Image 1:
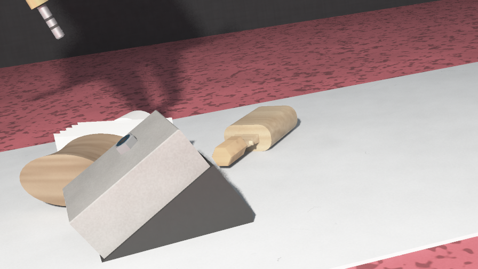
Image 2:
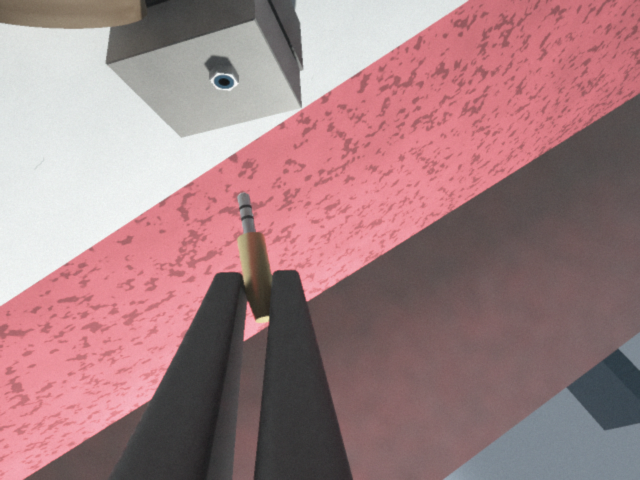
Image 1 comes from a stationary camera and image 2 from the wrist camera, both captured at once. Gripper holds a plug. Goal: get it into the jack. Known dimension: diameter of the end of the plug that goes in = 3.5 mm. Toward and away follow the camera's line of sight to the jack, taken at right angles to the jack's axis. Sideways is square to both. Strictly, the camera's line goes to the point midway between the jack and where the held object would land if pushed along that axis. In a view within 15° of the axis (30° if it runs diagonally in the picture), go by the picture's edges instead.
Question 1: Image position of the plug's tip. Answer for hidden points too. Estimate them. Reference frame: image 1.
(61, 37)
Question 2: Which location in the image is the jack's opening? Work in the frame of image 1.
(123, 140)
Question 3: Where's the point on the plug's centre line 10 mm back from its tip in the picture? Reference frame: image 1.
(46, 14)
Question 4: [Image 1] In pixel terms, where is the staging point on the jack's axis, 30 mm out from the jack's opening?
(72, 83)
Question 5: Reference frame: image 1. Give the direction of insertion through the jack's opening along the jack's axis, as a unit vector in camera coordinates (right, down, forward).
[0.58, 0.73, 0.36]
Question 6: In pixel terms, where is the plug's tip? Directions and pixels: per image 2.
(243, 194)
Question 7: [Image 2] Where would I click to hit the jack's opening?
(224, 82)
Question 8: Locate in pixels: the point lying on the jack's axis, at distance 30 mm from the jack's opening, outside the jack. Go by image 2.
(223, 159)
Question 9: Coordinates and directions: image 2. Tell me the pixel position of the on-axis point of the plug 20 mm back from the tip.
(254, 258)
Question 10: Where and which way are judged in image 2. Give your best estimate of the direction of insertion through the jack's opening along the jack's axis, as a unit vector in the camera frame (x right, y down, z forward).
[-0.07, -0.92, 0.37]
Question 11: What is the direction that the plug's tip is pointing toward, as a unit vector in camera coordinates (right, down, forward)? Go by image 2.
[-0.22, -0.88, 0.42]
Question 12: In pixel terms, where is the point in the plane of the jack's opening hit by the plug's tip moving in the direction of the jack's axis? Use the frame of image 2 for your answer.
(242, 69)
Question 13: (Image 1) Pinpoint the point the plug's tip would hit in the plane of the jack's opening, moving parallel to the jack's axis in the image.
(137, 125)
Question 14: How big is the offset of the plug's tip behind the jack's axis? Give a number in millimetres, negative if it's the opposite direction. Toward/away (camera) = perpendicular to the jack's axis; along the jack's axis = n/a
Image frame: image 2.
-6
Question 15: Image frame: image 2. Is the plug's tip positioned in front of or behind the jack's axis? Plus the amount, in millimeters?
In front, 6 mm
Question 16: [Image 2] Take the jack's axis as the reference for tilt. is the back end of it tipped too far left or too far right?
right
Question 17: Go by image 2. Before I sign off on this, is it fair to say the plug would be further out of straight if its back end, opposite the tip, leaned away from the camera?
No
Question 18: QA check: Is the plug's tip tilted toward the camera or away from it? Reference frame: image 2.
The tip is tilted 5° away from the camera.
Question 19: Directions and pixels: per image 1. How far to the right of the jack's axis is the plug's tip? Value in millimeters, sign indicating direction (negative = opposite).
+8
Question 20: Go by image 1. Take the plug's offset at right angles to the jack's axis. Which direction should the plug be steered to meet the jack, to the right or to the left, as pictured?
It should be steered to the left.
